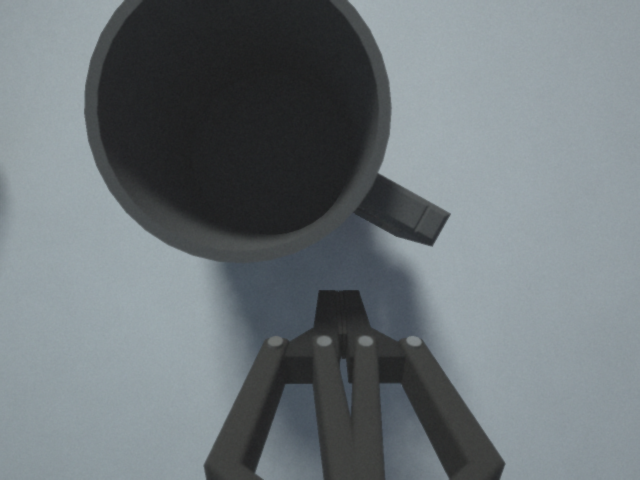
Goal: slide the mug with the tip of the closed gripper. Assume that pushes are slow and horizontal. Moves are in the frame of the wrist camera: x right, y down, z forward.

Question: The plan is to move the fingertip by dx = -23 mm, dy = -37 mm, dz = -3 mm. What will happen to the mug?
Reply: It slides, and turns clockwise by about 15° (seen from above).

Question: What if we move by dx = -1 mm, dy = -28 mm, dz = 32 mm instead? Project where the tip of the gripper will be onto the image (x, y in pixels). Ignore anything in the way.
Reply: (333, 232)

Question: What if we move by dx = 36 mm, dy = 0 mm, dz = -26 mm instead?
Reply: (452, 314)

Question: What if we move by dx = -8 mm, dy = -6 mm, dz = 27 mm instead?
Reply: (318, 280)

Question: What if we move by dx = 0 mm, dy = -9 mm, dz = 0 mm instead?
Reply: (338, 279)

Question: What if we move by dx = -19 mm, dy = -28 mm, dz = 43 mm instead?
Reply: (296, 233)

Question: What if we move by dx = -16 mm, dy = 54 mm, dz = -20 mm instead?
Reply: (293, 470)

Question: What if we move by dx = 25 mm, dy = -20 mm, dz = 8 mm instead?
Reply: (398, 249)
